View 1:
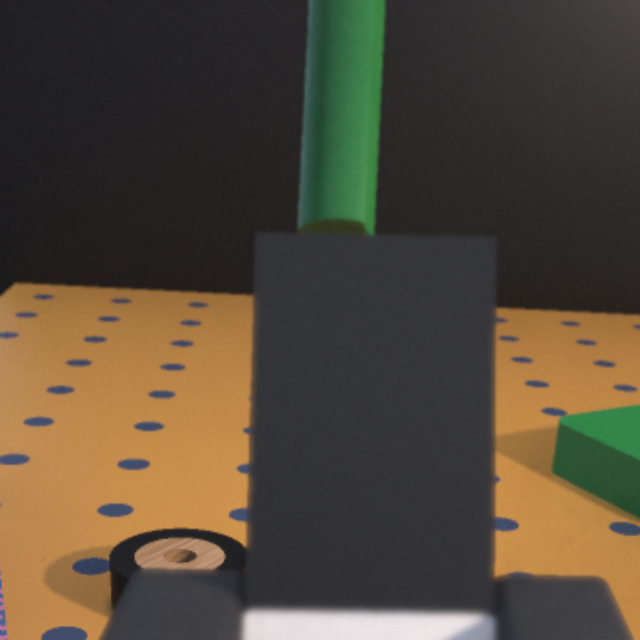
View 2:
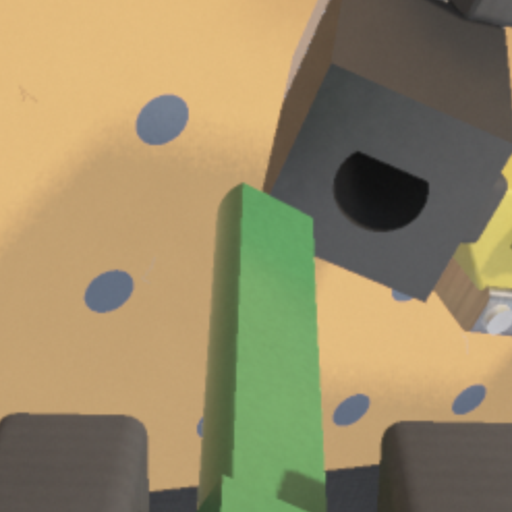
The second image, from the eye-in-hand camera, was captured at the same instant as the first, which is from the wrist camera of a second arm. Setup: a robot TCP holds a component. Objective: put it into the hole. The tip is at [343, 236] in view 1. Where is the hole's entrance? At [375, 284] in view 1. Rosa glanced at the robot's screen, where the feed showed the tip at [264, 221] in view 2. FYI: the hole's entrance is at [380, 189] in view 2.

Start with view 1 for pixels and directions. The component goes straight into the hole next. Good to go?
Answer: No. Swing the component's rear end 5° further from the camera, pivoting on its tip. Turn it 7° anticlockwise, as seen from its rear end. Move the component 3 mm to the right and 11 mm nearer to the camera. Then guide it straight in.
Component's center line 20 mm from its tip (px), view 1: [352, 47]
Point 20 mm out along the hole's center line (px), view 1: [378, 85]
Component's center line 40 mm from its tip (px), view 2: [262, 479]
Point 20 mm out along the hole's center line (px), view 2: [372, 288]
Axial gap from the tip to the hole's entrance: 10 mm
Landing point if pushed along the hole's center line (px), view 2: [274, 176]
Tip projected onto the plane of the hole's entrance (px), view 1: [341, 325]

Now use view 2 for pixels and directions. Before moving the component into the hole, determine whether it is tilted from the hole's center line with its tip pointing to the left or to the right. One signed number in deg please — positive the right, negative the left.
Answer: -6

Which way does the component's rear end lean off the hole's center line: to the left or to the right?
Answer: Right
